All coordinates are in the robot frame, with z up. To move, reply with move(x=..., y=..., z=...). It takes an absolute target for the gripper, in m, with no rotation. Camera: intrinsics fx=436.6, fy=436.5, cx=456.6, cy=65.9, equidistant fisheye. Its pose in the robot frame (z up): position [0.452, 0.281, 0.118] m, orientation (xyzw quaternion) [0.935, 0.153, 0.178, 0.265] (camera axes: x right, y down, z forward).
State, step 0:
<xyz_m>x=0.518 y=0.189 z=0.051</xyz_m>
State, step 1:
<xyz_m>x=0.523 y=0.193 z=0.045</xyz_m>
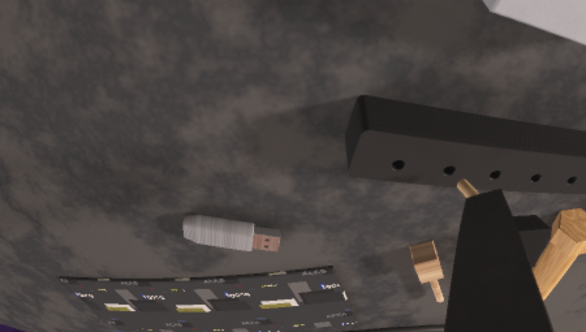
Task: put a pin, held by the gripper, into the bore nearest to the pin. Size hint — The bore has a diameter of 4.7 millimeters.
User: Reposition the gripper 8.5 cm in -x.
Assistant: move(x=0.438, y=0.193, z=0.045)
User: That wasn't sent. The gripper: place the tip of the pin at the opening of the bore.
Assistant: move(x=0.521, y=0.191, z=0.037)
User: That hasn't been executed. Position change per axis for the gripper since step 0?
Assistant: x=0.005 y=0.004 z=-0.006
